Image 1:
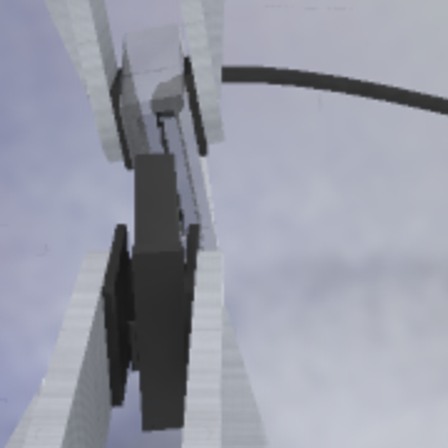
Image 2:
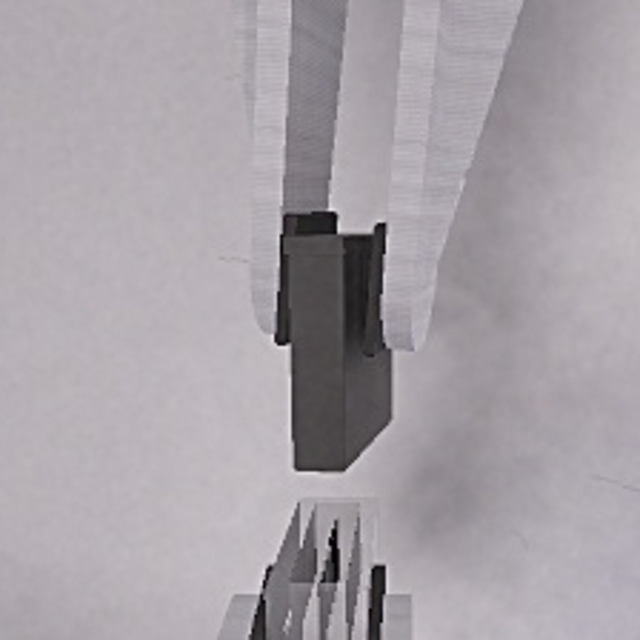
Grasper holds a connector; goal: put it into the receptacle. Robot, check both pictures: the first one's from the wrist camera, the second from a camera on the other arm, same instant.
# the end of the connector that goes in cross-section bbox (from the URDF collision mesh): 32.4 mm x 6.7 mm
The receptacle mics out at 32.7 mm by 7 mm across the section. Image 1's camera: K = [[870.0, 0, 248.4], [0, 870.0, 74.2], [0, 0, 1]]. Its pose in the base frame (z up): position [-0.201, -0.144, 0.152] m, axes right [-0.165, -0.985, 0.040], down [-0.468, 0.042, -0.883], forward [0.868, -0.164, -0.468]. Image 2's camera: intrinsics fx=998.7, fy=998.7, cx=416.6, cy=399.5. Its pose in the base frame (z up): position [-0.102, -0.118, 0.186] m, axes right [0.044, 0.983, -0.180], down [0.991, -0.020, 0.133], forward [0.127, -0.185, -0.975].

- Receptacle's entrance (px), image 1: [171, 188]
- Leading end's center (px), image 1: [158, 232]
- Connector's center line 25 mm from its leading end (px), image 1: [161, 331]
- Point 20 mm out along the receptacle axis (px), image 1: [175, 250]
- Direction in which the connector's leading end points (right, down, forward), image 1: [-0.11, -0.43, 0.89]
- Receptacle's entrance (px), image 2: [328, 538]
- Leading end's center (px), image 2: [348, 443]
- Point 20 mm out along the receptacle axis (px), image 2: [326, 397]
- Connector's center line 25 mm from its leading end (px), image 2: [345, 258]
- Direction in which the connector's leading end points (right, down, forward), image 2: [0.00, 0.98, 0.18]
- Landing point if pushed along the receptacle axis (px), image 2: [349, 538]
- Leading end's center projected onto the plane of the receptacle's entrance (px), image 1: [157, 191]
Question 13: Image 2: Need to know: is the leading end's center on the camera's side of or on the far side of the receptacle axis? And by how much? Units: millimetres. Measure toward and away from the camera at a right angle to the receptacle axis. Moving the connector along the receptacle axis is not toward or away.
Camera's side, 0.3 mm
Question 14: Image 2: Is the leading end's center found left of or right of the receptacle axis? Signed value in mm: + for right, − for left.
2.8
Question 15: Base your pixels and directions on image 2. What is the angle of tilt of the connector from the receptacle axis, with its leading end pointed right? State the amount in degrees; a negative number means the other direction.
0
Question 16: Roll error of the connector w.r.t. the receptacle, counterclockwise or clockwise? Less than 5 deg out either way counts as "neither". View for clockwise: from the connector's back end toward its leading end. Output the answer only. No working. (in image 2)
Clockwise
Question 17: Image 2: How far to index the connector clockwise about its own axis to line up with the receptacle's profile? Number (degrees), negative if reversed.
-9
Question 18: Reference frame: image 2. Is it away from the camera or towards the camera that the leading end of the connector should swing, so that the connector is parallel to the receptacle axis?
Away
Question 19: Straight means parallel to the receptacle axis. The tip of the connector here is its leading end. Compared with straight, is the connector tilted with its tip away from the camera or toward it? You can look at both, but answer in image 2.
It's tilted with its tip toward the camera.
